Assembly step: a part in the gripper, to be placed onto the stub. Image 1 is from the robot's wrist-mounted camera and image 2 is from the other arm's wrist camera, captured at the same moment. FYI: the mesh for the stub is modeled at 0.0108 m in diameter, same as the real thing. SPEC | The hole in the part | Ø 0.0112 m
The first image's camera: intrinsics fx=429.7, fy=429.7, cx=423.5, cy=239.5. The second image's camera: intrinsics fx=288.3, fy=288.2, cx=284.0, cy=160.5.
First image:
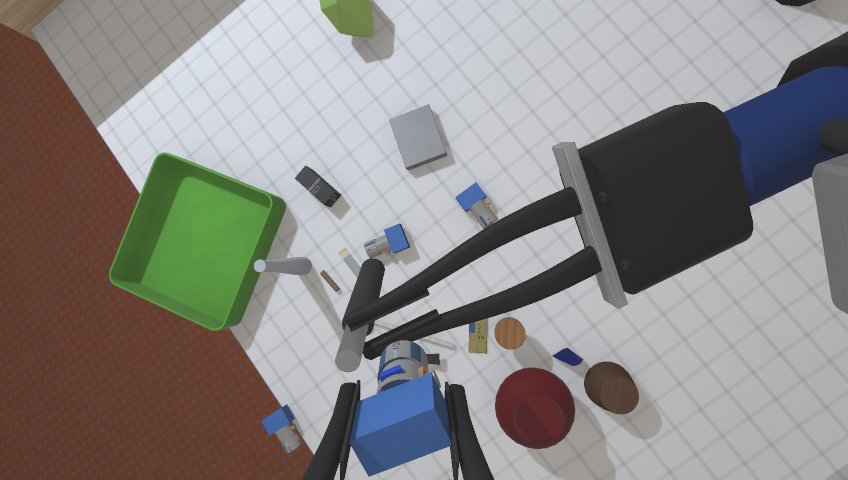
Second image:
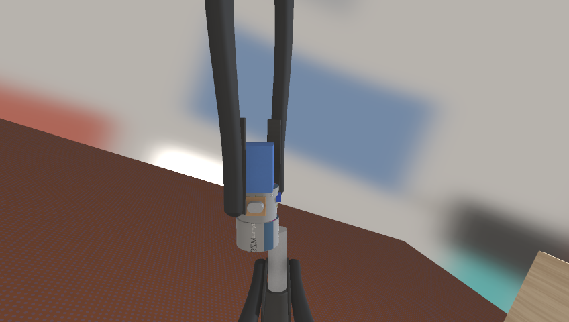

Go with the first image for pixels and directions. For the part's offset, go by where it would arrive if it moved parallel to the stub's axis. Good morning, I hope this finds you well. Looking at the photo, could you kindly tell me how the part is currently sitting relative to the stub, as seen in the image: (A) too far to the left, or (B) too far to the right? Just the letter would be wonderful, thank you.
B

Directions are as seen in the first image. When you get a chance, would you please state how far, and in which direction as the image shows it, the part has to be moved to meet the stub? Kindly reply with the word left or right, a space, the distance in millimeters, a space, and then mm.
left 23.6 mm

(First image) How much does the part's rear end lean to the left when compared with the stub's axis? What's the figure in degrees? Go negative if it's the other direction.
0

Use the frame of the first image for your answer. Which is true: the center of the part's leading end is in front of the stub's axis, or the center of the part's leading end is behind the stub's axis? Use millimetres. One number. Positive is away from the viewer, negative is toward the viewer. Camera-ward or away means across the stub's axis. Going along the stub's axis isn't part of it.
-4.1

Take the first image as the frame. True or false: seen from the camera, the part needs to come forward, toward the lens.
False
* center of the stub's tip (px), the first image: [347, 361]
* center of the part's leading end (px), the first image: [403, 361]
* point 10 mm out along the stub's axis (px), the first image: [344, 374]
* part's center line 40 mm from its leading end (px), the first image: [401, 425]
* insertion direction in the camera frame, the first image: [-0.02, -0.26, 0.96]
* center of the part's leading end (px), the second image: [257, 243]
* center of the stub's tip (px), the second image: [277, 229]
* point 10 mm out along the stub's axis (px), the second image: [277, 211]
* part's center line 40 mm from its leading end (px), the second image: [257, 161]
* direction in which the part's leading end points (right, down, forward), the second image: [-0.01, 0.99, 0.12]
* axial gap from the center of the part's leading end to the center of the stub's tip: 1.1 mm
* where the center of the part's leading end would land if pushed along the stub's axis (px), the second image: [257, 245]
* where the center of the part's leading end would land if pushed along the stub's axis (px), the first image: [404, 360]

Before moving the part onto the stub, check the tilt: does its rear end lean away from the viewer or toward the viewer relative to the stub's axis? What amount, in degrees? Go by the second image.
0°
